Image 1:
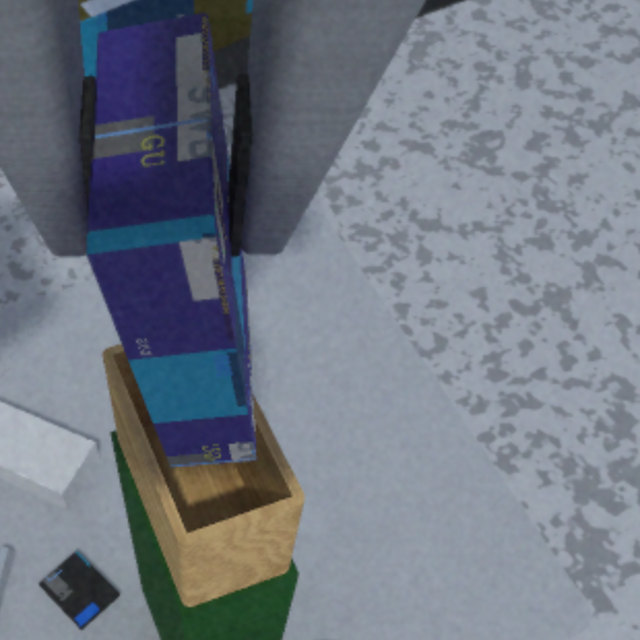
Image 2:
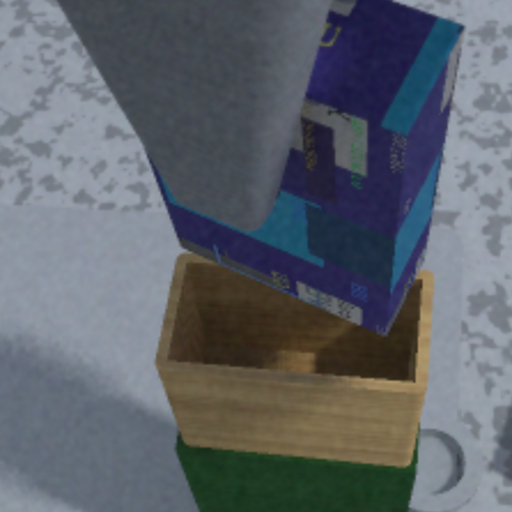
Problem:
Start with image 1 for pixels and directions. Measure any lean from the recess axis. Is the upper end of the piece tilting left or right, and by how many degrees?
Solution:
Left, 7.7 degrees

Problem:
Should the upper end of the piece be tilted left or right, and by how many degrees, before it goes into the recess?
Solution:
Right, 7.7 degrees

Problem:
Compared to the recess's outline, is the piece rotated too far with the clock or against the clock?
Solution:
with

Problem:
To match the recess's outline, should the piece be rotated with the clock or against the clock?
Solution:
against

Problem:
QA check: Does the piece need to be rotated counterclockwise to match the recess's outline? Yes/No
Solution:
Yes

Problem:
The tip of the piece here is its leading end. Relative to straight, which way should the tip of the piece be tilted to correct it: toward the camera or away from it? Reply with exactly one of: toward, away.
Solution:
toward

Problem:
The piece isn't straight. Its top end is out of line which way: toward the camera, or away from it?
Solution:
toward

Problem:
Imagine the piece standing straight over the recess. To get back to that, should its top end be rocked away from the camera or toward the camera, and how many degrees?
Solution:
Away from the camera, 2.7 degrees.

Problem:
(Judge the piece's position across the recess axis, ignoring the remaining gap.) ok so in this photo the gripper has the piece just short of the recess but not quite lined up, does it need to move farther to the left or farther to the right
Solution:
farther to the left

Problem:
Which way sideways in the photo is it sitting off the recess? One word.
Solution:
right

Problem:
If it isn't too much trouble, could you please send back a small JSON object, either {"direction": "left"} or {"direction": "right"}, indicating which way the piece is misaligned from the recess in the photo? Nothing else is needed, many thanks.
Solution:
{"direction": "right"}
